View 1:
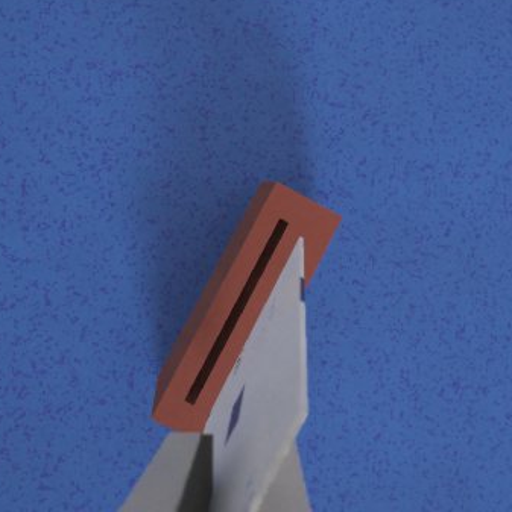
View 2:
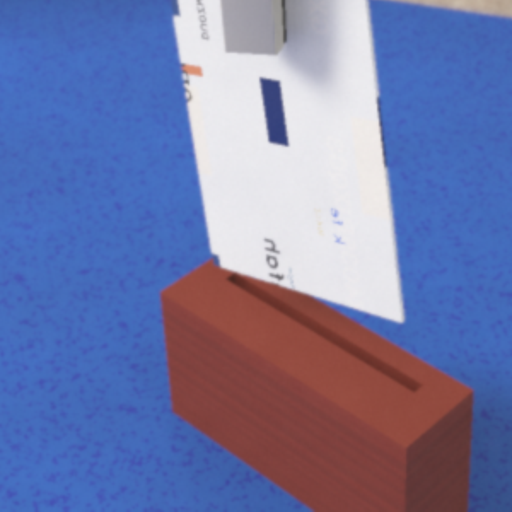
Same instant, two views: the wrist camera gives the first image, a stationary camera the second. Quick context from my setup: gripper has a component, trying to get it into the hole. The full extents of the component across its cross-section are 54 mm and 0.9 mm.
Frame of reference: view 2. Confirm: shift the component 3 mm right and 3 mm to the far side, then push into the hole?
Not yet. Swing the component's back end 5.4° right and 12.2° to the near side, pivoting on its tip. Turn it 2.2° clockwise, as seen from its back end. Then make that move, and push it straight in.
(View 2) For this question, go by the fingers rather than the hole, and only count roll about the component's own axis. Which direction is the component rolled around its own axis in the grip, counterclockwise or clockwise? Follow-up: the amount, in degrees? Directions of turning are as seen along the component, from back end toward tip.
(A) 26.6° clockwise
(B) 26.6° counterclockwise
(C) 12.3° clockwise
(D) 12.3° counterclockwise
A
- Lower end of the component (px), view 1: (254, 328)
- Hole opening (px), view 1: (237, 309)
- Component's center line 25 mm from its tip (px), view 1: (246, 372)
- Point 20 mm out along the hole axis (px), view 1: (244, 326)
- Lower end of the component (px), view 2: (303, 291)
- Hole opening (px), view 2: (319, 329)
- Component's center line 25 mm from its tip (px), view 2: (288, 184)
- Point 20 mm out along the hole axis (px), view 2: (317, 257)
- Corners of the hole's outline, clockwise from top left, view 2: (225, 278), (234, 272), (423, 385), (414, 392)
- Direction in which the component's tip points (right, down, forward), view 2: [0.13, 0.93, 0.34]
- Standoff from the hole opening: 13 mm
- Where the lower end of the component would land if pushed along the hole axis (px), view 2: (305, 337)
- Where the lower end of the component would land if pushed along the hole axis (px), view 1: (249, 317)
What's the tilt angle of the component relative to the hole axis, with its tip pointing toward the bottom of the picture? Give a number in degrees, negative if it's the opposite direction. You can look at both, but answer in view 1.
-8.6
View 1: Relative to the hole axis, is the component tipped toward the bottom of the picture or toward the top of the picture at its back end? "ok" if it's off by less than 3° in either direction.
Down
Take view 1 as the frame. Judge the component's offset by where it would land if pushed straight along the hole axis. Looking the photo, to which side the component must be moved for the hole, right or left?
Left
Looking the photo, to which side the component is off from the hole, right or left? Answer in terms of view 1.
Right
